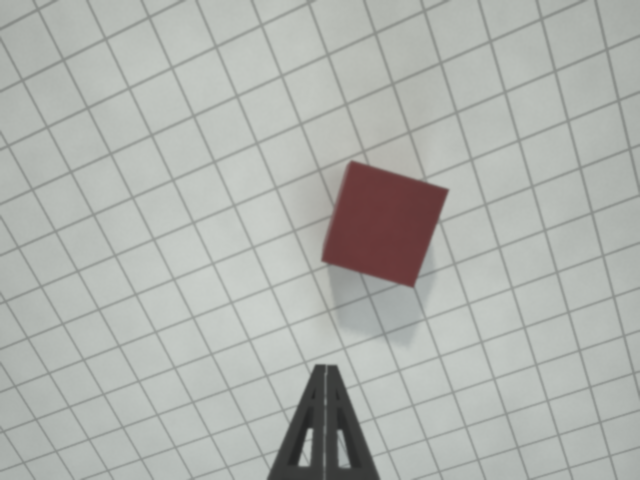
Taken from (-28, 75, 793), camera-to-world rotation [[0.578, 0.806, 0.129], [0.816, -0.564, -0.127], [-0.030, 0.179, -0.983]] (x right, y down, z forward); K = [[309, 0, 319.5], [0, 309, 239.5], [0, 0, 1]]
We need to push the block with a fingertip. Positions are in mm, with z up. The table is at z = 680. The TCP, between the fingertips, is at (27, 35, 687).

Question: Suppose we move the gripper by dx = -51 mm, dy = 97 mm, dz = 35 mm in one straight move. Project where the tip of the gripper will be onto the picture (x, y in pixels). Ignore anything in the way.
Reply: (568, 41)

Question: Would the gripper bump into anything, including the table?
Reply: Yes

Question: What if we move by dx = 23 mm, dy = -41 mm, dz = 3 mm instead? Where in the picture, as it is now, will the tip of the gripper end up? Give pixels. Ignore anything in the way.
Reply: (274, 472)
